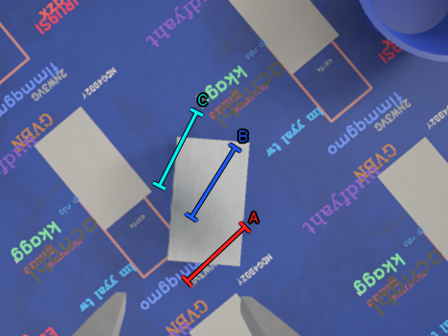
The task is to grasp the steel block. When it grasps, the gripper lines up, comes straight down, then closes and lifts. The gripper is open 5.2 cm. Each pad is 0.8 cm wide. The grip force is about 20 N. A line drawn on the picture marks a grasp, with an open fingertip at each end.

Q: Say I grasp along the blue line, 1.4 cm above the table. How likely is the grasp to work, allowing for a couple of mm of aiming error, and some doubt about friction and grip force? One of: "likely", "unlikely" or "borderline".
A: unlikely
